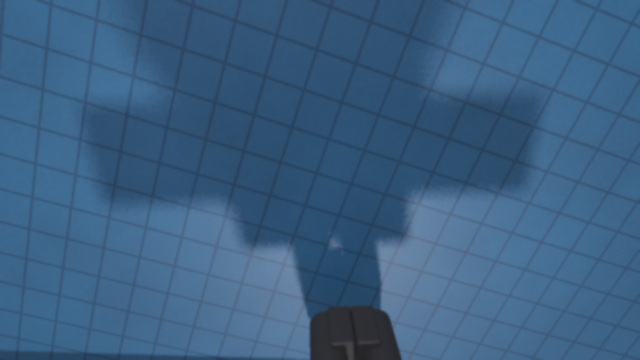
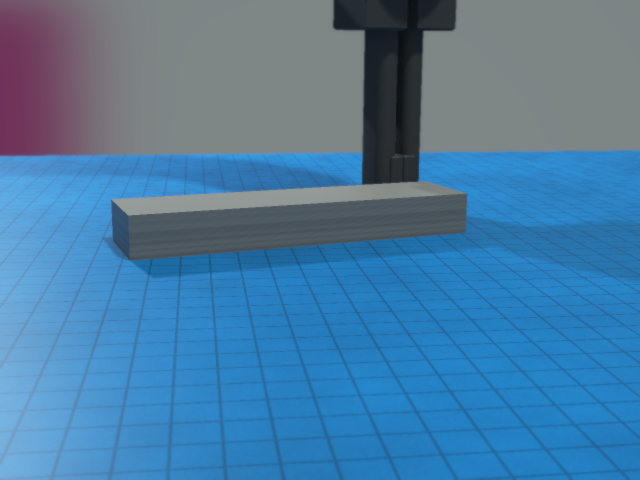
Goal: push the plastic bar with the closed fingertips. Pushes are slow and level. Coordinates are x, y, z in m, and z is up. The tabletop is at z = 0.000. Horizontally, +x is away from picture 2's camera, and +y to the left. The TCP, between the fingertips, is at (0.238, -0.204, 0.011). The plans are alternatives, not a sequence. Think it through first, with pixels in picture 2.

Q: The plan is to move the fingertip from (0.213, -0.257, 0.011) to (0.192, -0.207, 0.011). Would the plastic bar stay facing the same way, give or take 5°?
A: Center of mass: (294, 216)
Path: (517, 194) to (405, 202)
The line of the push goes through the center of mass.
That leaves almost no lever to turn it.
Answer: Yes.

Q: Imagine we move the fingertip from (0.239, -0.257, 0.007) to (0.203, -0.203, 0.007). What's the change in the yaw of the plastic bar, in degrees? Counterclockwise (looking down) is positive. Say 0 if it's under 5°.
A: Center of mass: (294, 216)
Path: (506, 192) to (393, 206)
Looking along the push, its line passes 0.001 m right of the center of mass.
That leaves almost no lever to turn it.
Answer: 0

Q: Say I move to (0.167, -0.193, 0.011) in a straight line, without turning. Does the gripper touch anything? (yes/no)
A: Path of the gripper's tip: (390, 184) to (374, 213)
Height above the table: 0.011 m to 0.011 m
After 0.018 m, a finger hits the plastic bar at (389, 183).
Answer: yes

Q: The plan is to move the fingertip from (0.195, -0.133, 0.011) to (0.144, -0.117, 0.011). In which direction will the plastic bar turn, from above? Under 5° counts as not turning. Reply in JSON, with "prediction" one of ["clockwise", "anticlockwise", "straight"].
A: Center of mass: (294, 216)
Path: (221, 198) to (160, 223)
Looking along the push, its line passes 0.035 m right of the center of mass.
Pushing on the right turns it counterclockwise.
Answer: {"prediction": "anticlockwise"}

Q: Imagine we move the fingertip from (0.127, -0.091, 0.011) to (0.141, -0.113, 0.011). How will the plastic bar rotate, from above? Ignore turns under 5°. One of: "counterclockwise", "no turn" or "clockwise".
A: Center of mass: (294, 216)
Path: (74, 233) to (147, 225)
Looking along the push, its line passes 0.001 m right of the center of mass.
That leaves almost no lever to turn it.
Answer: no turn

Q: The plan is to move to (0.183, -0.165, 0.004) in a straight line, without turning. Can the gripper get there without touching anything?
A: Path of the gripper's tip: (390, 184) to (299, 222)
Height above the table: 0.011 m to 0.004 m
After 0.030 m, a finger hits the plastic bar at (355, 185).
Answer: No.

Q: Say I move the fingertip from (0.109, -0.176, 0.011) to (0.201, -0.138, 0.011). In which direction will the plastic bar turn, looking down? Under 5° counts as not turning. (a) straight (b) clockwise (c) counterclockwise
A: Center of mass: (294, 216)
Path: (329, 246) to (236, 196)
Looking along the push, its line passes 0.013 m left of the center of mass.
Pushing on the left turns it clockwise.
Answer: b

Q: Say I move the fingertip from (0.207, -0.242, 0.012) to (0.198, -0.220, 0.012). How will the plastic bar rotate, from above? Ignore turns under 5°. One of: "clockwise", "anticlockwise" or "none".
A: Center of mass: (294, 216)
Path: (486, 194) to (435, 197)
The line of the push goes through the center of mass.
That leaves almost no lever to turn it.
Answer: none
